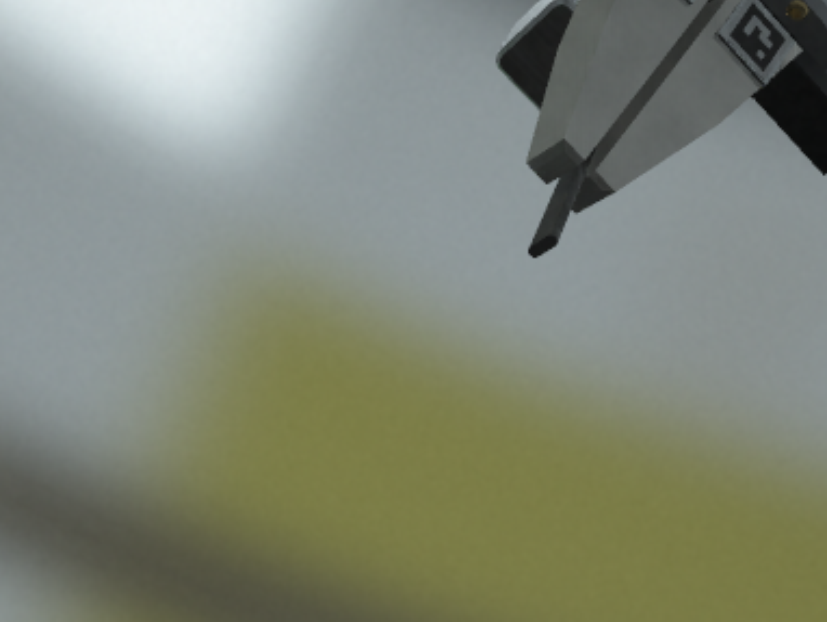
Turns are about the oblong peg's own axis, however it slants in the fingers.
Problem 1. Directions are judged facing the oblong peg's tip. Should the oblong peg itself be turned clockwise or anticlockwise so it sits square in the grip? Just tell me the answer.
anticlockwise
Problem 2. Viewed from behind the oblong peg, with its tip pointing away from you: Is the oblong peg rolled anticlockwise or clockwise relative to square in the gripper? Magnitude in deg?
6.4 deg anticlockwise
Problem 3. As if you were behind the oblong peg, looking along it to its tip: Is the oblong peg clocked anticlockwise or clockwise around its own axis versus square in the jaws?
anticlockwise
